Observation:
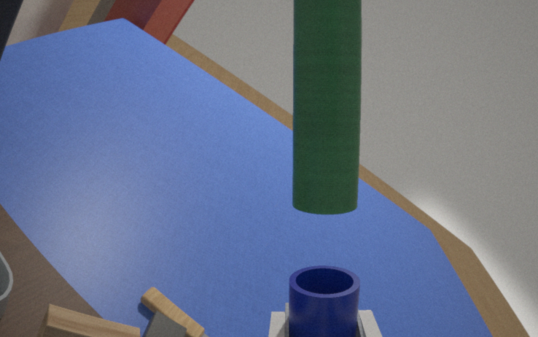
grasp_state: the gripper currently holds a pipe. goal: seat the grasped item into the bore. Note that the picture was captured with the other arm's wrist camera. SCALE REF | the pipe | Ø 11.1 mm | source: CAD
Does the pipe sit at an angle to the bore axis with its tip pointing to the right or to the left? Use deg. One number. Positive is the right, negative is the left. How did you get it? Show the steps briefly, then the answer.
Tip at (324, 205)
30 mm back along its center line: (327, 25)
If it were straight, that would be at (327, 25)
The difference has a component of 0.0 px to the left
At about 6.15 px/mm, that's 0.0 / 6.15 = 0.0 mm
Its back end leans asin(0.0 / 30) = 0° that way
So: 0
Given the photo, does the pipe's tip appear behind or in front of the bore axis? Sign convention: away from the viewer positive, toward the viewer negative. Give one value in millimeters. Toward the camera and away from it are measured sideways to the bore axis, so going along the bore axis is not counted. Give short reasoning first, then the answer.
Tip at (324, 205), bore at (324, 280)
Gap along the axis ≈ 16.8 mm
Pushed straight in, it lands at (321, 292)
Its miss has a component of 11.9 px toward the viewer
Scale that way ≈ 2.41 px/mm
Offset = 11.9 / 2.41 = 4.9 mm
So: -4.9
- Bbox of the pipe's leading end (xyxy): [292, 196, 357, 214]
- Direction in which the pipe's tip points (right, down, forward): [-0.01, 0.98, 0.22]
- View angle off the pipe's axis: 74 degrees
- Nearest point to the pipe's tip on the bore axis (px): (327, 197)
